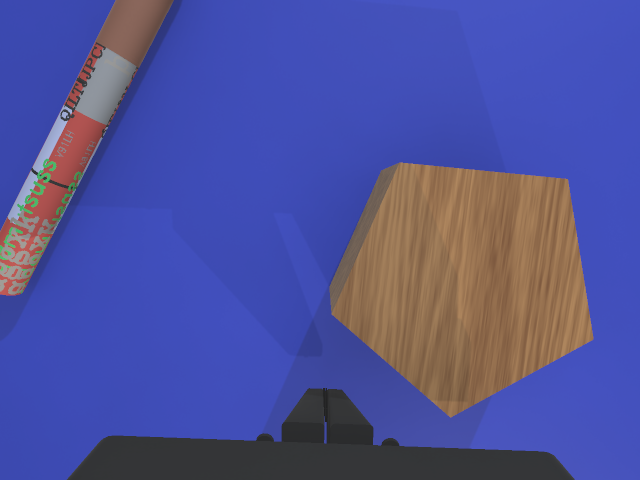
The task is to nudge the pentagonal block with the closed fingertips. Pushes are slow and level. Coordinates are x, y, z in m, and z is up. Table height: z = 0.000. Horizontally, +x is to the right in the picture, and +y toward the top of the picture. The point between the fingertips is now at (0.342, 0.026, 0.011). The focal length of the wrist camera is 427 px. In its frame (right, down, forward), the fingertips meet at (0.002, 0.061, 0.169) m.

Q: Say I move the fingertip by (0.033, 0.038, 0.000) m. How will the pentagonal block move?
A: It slides along with almost no turn.

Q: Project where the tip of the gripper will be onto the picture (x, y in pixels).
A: (410, 300)

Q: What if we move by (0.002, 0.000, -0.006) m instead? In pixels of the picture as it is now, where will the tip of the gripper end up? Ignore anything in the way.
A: (329, 387)

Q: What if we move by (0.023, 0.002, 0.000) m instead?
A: (384, 388)

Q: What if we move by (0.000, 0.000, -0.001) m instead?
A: (324, 393)
